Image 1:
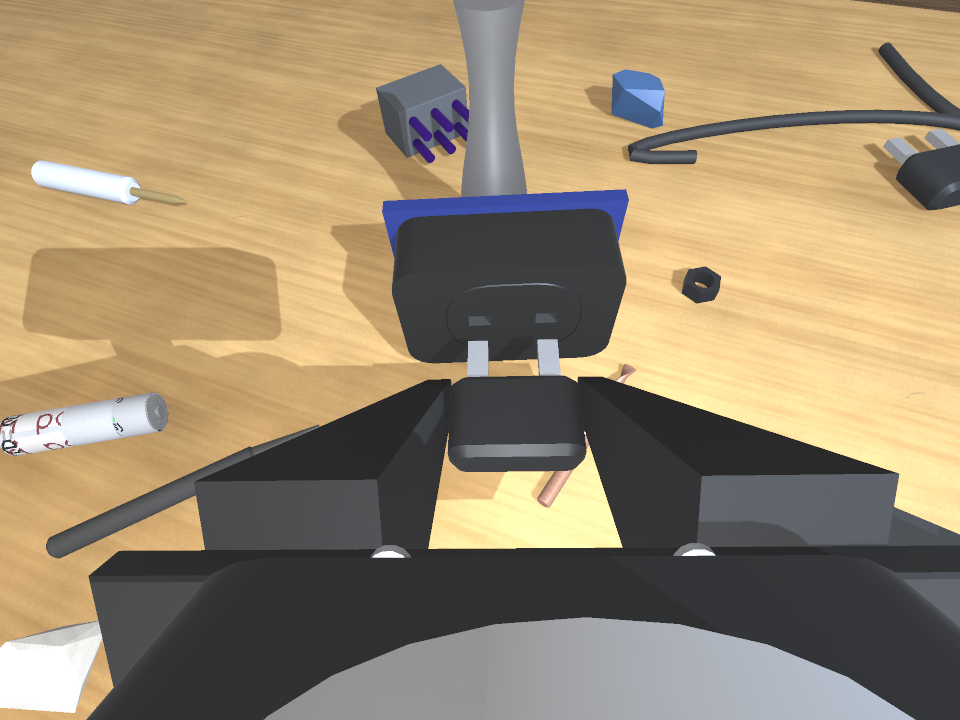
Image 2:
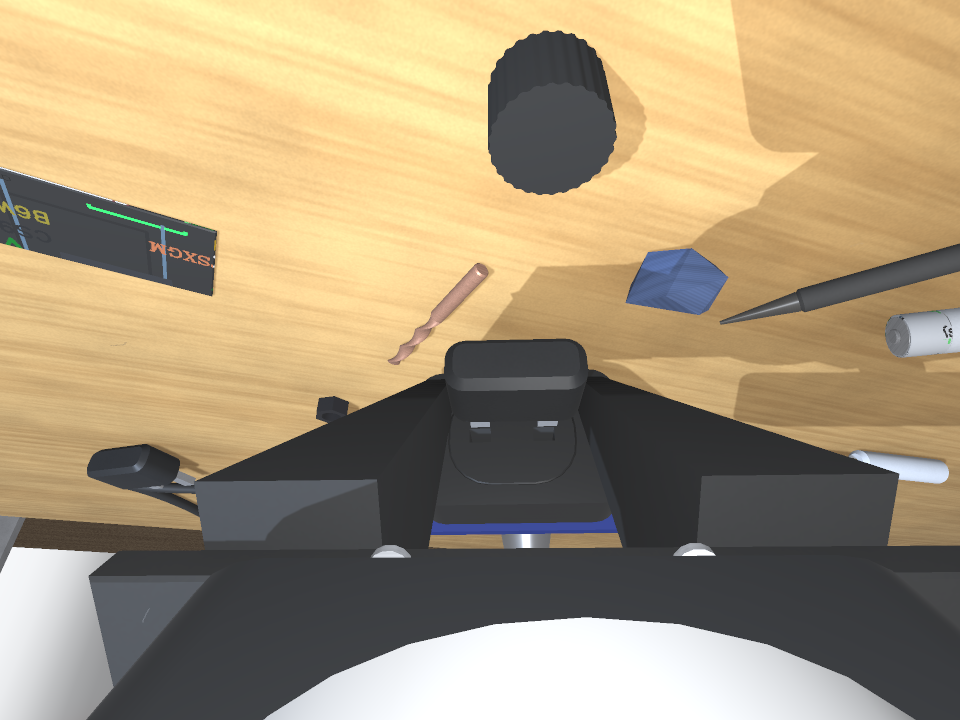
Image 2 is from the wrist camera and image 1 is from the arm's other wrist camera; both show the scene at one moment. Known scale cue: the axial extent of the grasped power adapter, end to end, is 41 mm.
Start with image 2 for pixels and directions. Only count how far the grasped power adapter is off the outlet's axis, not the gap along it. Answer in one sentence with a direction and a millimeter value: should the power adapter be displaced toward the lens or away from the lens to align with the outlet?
It should be displaced 1.0 mm toward the lens.
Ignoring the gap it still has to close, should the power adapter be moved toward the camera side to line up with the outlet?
Yes
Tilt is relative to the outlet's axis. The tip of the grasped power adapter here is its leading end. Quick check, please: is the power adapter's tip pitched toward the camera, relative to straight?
No
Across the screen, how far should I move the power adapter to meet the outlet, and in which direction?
0.7 mm to the left
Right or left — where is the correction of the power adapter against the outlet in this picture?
Left
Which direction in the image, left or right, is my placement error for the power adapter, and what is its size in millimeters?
Right, 0.7 mm
